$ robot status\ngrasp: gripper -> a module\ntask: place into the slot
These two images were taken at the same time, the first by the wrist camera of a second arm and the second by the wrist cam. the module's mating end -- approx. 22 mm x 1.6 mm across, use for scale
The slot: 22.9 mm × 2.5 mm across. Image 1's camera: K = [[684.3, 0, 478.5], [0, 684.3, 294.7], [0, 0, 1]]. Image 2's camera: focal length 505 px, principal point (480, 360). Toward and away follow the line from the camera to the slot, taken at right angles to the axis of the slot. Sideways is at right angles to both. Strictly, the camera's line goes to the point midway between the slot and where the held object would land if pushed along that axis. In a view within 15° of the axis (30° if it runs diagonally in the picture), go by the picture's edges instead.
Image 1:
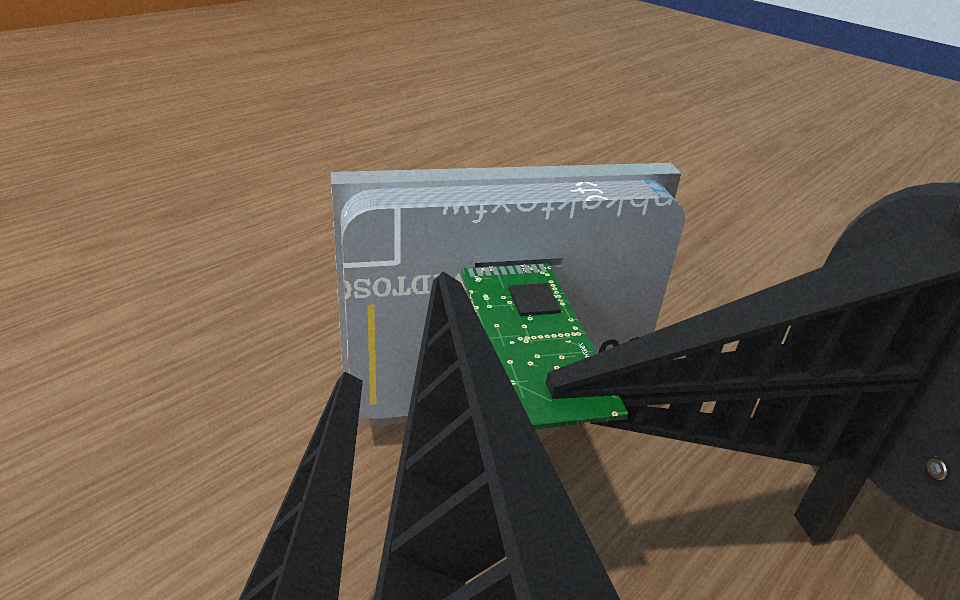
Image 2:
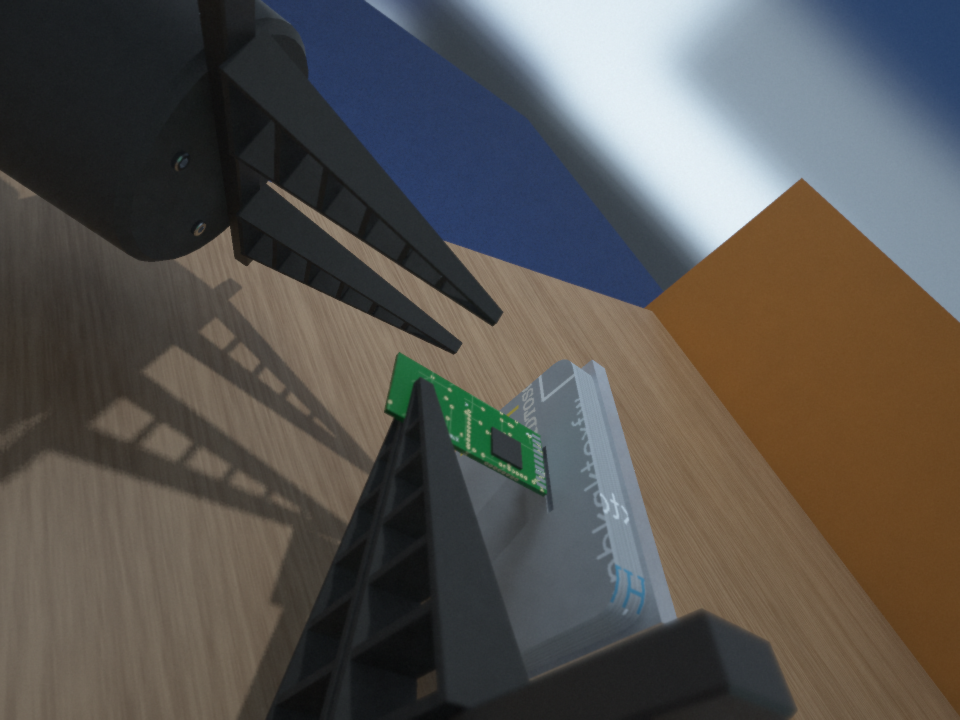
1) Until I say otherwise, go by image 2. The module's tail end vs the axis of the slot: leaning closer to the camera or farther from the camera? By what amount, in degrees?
0 degrees
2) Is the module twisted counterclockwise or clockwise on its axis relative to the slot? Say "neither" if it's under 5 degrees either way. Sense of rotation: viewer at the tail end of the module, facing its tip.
neither
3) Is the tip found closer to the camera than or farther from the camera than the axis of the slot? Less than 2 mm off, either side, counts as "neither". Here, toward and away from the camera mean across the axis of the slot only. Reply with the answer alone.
Farther
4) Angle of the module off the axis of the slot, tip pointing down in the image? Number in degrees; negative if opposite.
0
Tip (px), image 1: (504, 268)
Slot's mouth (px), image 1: (519, 264)
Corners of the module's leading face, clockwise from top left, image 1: (461, 267), (547, 262), (546, 268), (461, 273)
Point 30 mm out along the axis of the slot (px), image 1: (555, 340)
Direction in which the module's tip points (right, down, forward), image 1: [-0.21, -0.58, 0.79]
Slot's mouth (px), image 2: (546, 477)
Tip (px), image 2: (542, 464)
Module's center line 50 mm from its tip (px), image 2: (400, 385)
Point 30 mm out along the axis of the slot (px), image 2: (465, 433)
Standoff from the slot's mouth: 1.3 mm
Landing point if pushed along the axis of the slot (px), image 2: (545, 466)
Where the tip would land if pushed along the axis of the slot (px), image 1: (503, 265)
